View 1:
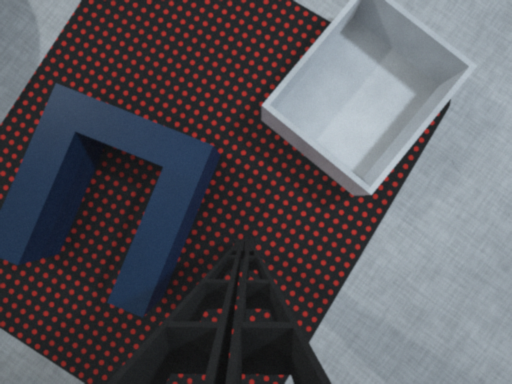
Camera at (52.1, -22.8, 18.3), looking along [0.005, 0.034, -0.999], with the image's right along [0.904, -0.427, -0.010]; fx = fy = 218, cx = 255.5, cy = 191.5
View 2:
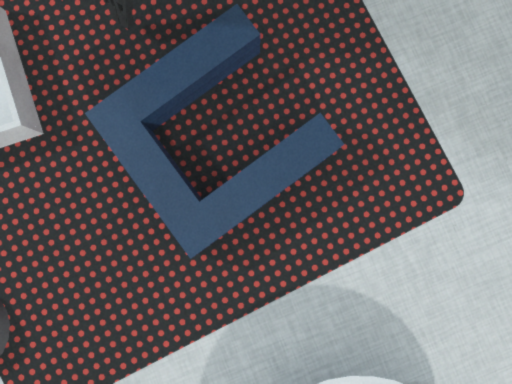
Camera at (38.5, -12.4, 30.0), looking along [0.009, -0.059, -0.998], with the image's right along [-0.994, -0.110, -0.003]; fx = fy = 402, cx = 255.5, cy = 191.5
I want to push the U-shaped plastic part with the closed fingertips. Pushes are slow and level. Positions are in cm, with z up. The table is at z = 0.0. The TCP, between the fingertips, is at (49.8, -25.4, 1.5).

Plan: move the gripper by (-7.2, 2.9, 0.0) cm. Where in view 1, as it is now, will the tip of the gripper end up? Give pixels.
(144, 248)

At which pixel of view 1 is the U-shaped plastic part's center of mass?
(118, 185)

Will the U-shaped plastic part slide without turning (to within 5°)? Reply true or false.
false

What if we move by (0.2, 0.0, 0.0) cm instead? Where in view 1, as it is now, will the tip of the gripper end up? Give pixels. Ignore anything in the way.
(246, 242)

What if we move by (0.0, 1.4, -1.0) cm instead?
(238, 224)
